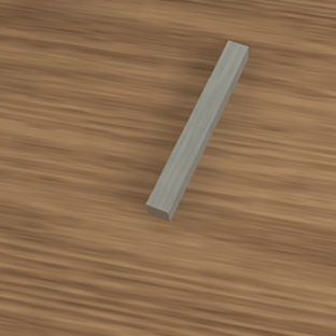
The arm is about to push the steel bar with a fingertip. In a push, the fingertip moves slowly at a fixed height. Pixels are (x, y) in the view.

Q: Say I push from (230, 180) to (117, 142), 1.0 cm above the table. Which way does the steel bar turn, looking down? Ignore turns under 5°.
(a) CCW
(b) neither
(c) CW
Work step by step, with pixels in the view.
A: In the view, it goes mostly left.
The center of mass is at (200, 126).
The push's line passes below the center of mass.
Pushing left, below the center of mass, turns it clockwise.
Answer: c
